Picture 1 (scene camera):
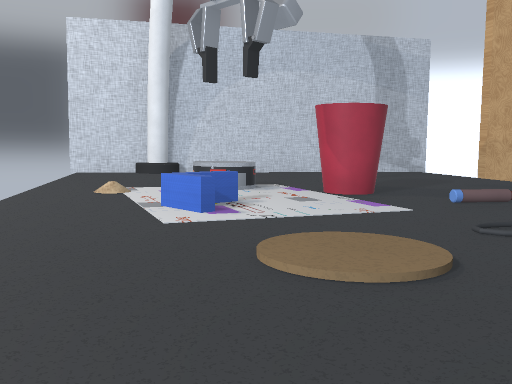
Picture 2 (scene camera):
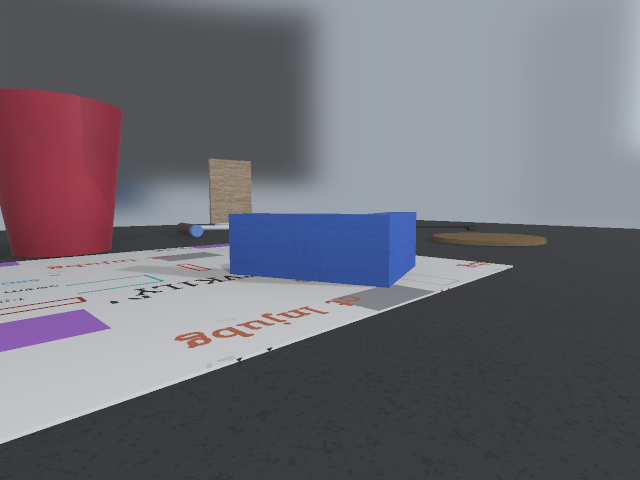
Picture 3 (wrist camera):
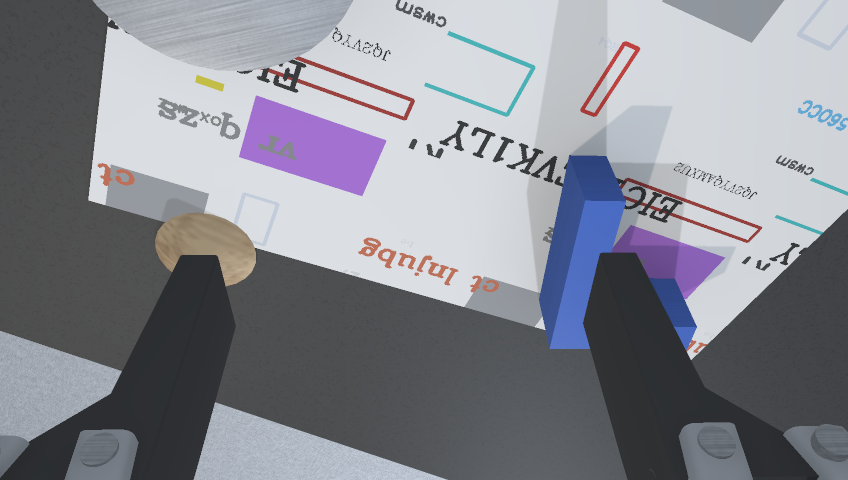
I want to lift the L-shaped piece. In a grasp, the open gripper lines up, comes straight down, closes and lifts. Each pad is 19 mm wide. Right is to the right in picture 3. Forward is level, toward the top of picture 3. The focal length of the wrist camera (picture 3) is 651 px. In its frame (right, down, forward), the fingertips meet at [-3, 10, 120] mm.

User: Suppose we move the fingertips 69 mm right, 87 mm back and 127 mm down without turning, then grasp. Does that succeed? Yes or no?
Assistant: Yes
